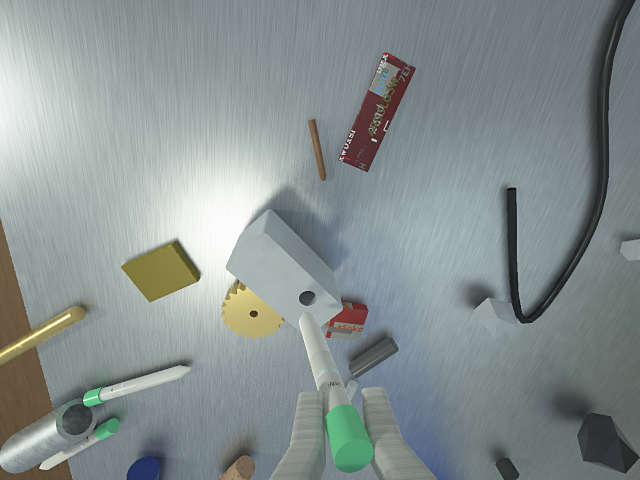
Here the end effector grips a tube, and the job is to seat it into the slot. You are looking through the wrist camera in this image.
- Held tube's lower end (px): [305, 313]
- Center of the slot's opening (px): [307, 298]
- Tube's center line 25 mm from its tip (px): [313, 336]
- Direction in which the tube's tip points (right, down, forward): [-0.21, -0.23, 0.95]
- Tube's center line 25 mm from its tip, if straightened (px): [307, 343]
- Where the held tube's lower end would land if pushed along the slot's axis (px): [304, 303]
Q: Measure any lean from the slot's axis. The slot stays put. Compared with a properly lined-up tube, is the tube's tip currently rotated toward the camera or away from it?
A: The tip is rotated 8° away from the camera.
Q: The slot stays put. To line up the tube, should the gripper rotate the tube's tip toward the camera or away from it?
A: Rotate the tip 8° toward the camera.
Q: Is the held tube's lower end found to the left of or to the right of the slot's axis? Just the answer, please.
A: Left
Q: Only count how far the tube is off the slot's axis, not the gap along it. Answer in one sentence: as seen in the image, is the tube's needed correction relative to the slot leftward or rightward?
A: Its needed correction is rightward.
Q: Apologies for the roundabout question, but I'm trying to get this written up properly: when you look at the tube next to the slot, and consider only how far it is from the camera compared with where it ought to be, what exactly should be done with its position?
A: Move it closer to the camera
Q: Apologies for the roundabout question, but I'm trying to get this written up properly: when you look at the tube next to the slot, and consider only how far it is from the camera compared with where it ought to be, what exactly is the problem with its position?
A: It's too far from the camera
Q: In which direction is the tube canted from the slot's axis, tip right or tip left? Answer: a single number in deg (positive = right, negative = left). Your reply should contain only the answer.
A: -7
